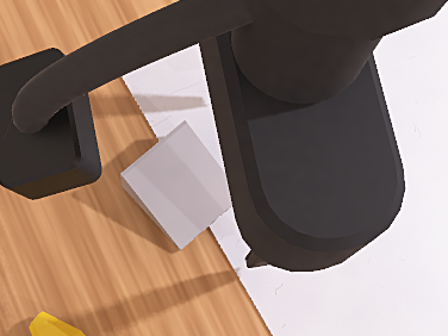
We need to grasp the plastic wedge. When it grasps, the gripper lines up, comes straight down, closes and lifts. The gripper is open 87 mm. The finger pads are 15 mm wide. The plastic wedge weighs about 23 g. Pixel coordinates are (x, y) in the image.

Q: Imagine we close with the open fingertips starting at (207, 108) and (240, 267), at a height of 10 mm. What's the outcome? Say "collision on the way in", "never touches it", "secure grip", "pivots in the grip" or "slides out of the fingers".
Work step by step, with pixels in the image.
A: Way in: clear.
The fingers overlap it by 6 mm from their tips.
They meet a corner or a slope.
That's too steep for friction to hold.
Answer: slides out of the fingers
